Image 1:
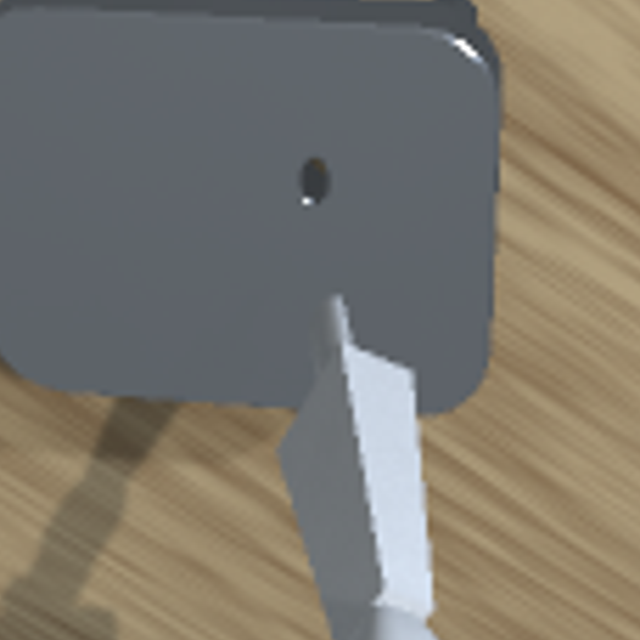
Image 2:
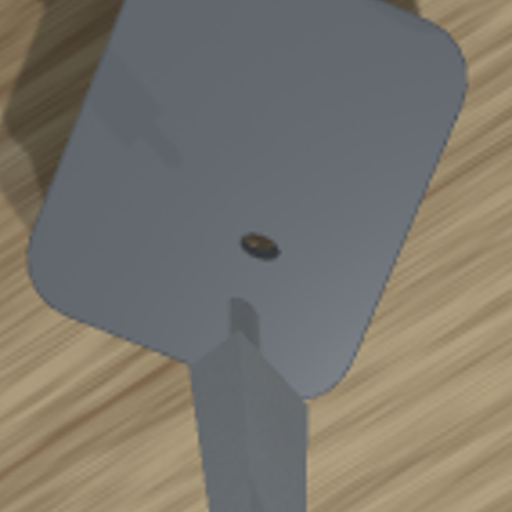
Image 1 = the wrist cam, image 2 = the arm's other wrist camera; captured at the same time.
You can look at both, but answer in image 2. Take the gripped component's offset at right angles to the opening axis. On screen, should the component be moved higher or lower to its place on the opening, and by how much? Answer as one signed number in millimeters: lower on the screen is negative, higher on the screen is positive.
+2.8 mm
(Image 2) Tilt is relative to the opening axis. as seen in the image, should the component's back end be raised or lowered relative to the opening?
it should be raised.
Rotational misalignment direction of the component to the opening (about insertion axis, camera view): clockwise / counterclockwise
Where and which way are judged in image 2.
clockwise
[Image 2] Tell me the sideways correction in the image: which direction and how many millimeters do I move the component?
Right, 2.6 mm
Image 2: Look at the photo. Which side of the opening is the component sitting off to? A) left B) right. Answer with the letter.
A
